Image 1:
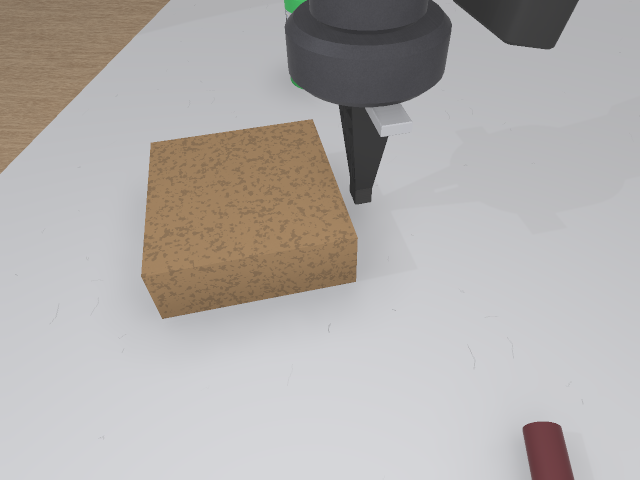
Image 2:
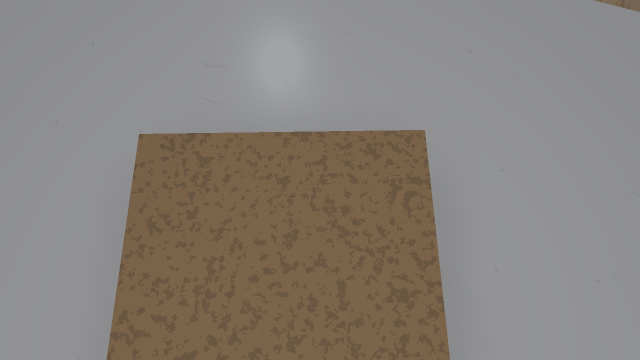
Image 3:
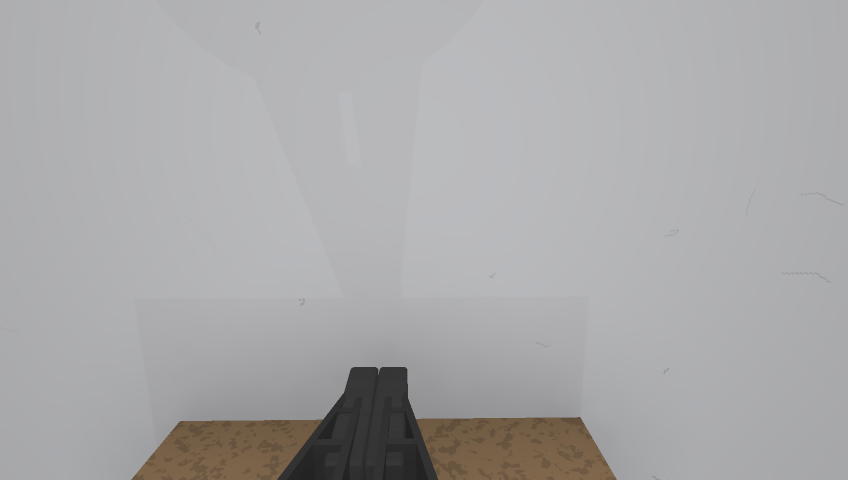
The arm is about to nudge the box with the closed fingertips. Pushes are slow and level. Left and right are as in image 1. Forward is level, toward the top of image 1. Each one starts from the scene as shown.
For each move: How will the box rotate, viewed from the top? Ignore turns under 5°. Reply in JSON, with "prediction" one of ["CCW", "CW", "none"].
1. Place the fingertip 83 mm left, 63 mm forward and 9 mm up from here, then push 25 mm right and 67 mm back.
{"prediction": "CW"}
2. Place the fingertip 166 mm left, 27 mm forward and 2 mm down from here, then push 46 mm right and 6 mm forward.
{"prediction": "CW"}
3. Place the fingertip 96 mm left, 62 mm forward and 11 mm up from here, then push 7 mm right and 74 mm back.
{"prediction": "CCW"}
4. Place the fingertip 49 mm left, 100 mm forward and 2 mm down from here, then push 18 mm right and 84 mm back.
{"prediction": "CW"}
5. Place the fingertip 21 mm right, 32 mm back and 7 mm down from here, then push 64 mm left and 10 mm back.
{"prediction": "CW"}
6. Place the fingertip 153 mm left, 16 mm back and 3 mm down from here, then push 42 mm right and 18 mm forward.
{"prediction": "CW"}
